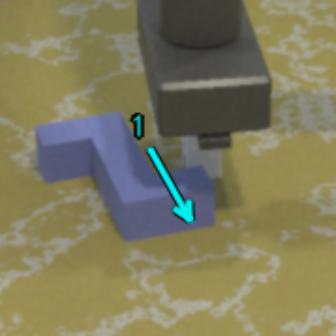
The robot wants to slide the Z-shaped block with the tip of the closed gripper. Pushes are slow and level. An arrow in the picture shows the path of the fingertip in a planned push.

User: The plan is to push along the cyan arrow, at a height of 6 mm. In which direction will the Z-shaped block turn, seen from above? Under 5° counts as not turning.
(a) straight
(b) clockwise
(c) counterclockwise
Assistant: b
